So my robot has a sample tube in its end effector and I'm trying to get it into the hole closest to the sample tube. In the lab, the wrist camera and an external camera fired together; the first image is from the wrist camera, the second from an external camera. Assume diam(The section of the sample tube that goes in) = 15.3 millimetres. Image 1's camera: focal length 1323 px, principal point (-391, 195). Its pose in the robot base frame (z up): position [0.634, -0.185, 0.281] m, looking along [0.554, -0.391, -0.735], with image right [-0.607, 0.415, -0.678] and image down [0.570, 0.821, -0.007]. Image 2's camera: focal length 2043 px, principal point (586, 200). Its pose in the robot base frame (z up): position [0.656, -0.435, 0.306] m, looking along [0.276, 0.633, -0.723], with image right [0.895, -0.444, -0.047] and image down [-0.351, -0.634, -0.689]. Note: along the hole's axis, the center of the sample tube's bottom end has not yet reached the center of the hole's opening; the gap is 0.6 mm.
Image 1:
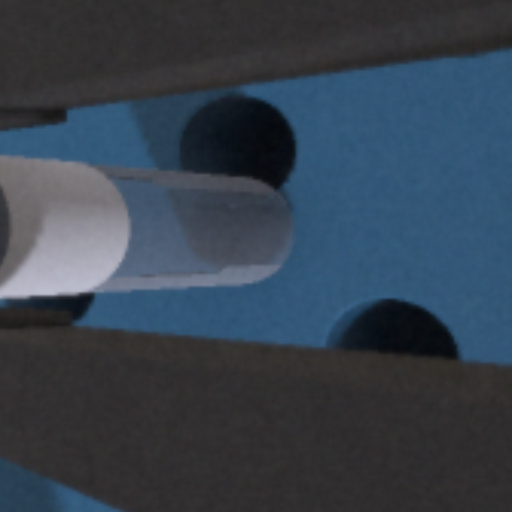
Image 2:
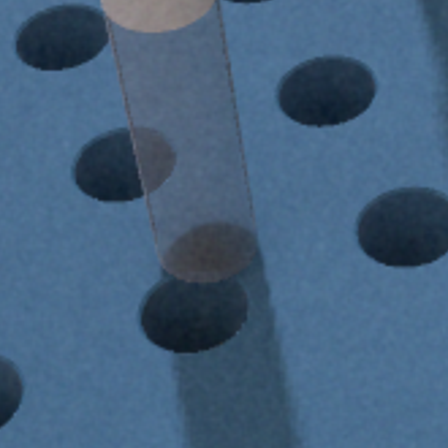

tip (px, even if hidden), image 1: (240, 230)
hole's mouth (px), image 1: (234, 150)
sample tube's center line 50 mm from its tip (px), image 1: (73, 228)
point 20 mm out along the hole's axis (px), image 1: (185, 145)
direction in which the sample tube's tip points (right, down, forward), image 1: [0.72, 0.03, 0.69]
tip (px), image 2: (208, 248)
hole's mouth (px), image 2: (194, 309)
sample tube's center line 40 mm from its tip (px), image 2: (172, 58)
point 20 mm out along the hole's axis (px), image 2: (168, 217)
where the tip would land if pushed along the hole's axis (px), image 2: (209, 251)
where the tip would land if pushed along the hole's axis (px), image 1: (241, 230)

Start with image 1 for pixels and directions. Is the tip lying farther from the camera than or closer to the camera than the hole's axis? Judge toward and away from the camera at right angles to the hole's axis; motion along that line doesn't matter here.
closer

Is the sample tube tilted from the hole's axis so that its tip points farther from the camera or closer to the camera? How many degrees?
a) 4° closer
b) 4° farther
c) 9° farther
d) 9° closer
a

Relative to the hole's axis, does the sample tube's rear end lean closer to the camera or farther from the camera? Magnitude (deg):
farther, 4°

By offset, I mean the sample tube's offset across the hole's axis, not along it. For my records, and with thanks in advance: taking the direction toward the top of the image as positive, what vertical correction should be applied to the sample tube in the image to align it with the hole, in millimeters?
+11.6 mm

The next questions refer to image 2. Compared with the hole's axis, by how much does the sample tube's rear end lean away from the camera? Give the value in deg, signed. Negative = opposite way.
-3

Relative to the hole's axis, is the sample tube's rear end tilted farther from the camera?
no
